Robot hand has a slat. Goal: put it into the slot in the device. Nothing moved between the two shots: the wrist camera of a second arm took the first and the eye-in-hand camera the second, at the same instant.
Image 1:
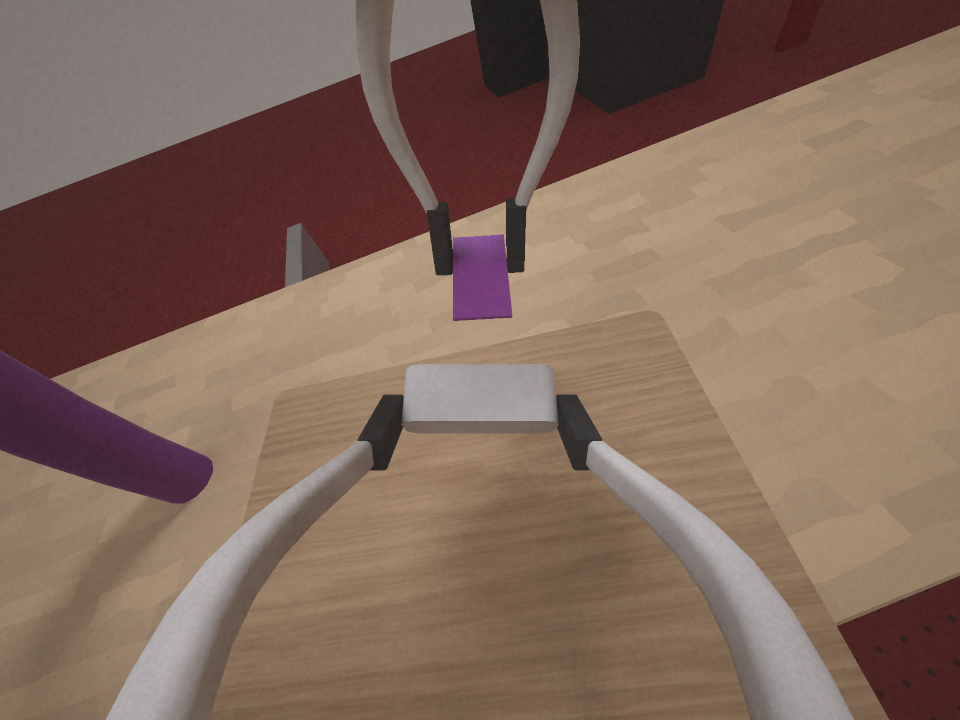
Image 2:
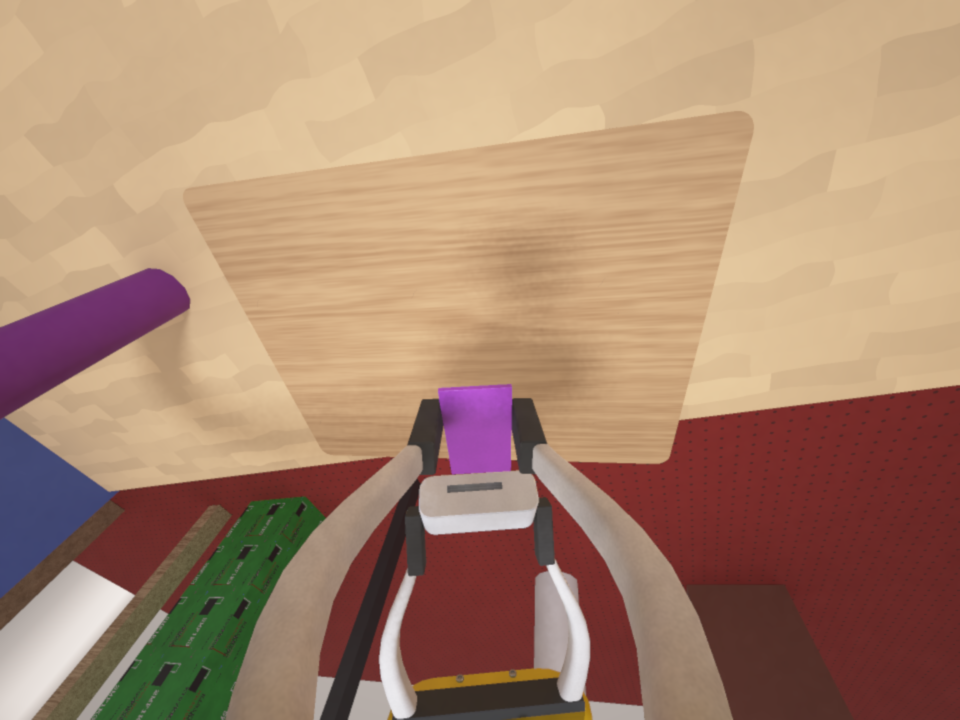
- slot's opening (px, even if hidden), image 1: [475, 376]
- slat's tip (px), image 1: [482, 318]
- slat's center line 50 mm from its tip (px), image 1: [478, 246]
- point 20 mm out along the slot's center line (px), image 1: [476, 338]
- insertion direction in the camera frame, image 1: [0.00, 0.92, -0.40]
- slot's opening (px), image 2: [474, 487]
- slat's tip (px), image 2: [481, 471]
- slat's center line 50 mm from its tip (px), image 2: [475, 400]
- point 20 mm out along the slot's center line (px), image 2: [474, 470]
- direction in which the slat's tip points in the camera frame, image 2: [0.05, 0.77, 0.64]
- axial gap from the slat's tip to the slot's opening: 28.4 mm
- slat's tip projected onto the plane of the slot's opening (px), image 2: [481, 495]
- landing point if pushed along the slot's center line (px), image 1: [482, 372]
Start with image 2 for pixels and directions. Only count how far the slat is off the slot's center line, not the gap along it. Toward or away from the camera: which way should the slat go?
Away from the camera
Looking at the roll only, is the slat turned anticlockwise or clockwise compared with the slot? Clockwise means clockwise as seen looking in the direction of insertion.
clockwise
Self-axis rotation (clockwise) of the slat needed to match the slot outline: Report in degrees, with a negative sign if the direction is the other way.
-2
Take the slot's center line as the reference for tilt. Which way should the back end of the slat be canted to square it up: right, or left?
It should be canted right.
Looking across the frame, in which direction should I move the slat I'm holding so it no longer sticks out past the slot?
To the left.
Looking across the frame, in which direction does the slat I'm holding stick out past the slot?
To the right.
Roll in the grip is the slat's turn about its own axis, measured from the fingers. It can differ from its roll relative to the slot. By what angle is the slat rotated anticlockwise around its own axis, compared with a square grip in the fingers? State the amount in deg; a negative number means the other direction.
1
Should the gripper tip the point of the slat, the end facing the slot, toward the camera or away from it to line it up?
Away from it
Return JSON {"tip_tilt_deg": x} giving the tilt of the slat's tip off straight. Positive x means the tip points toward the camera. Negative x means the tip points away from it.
{"tip_tilt_deg": 6}
